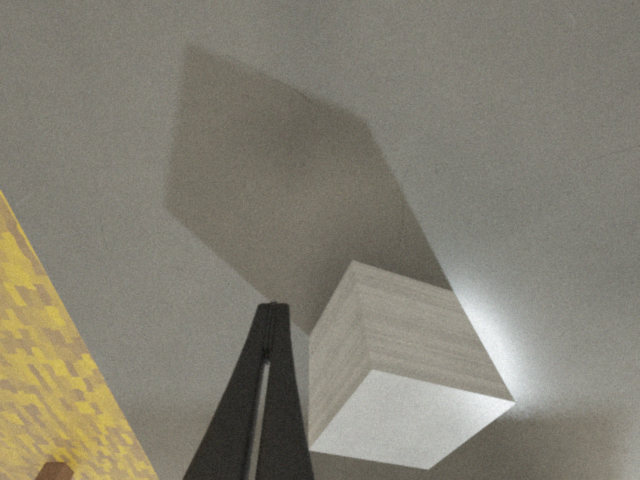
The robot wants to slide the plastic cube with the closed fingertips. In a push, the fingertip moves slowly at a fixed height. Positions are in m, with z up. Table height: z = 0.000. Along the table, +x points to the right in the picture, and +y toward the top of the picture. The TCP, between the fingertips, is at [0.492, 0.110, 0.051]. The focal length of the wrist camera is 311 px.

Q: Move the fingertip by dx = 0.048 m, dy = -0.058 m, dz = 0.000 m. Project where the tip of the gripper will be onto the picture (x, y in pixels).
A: [412, 416]

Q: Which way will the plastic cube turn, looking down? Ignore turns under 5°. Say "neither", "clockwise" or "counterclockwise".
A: clockwise
